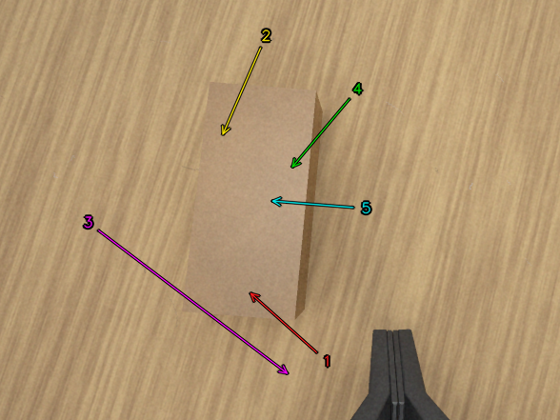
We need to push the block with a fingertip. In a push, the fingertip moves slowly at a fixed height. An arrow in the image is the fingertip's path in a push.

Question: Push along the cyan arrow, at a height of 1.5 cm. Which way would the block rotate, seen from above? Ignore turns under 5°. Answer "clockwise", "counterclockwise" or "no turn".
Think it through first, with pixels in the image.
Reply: The push goes from [353, 207] to [272, 201].
In the image, it goes mostly left.
The center of mass is at [259, 201].
The push's line passes through the center of mass.
Pushing left, through the center of mass, slides it with almost no turn.
Answer: no turn
